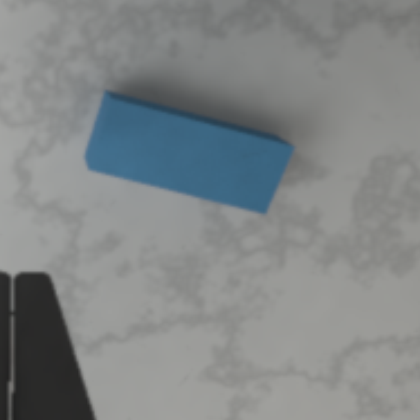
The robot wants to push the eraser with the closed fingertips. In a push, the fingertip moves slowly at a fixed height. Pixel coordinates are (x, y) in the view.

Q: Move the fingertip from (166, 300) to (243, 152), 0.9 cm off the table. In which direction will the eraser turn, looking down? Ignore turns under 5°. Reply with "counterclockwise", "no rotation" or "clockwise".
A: counterclockwise
